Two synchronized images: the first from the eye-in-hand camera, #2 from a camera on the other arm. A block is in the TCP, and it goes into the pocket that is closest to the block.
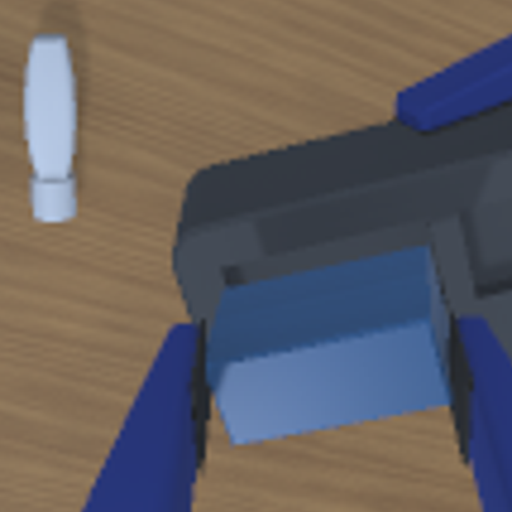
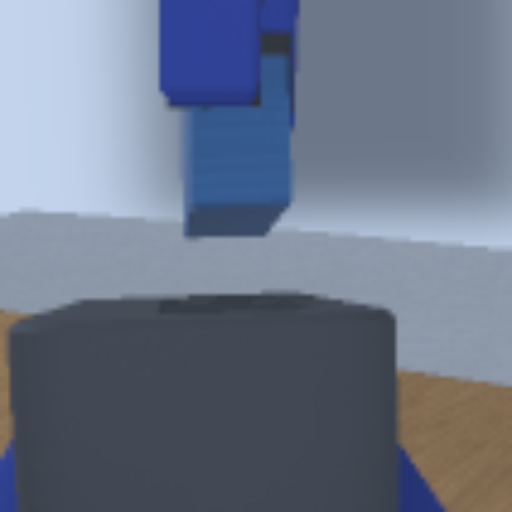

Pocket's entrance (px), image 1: (335, 287)
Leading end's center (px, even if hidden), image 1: (336, 305)
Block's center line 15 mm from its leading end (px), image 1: (330, 354)
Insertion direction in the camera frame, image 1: [-0.09, -0.43, 0.90]
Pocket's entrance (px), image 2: (216, 298)
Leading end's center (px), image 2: (233, 223)
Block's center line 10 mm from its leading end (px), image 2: (231, 164)
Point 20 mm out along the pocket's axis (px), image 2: (212, 178)
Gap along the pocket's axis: 0.012 m
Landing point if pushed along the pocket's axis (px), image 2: (235, 297)
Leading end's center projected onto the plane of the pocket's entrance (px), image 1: (333, 271)
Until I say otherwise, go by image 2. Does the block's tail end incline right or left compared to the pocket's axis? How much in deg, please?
Right, 0.1°
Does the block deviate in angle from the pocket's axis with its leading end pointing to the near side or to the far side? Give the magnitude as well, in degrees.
Near side, 6.3°
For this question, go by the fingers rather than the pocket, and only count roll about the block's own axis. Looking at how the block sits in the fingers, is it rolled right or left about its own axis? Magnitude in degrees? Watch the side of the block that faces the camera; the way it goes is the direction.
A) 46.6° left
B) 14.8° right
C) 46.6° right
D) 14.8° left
B
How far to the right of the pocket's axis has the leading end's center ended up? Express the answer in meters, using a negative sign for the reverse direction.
0.003
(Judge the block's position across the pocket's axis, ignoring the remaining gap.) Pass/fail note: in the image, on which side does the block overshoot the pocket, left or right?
Right
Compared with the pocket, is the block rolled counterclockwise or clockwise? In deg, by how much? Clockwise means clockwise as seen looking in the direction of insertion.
Counterclockwise, 1.8°
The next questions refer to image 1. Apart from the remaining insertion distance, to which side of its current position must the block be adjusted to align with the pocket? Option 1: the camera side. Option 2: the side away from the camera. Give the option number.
2
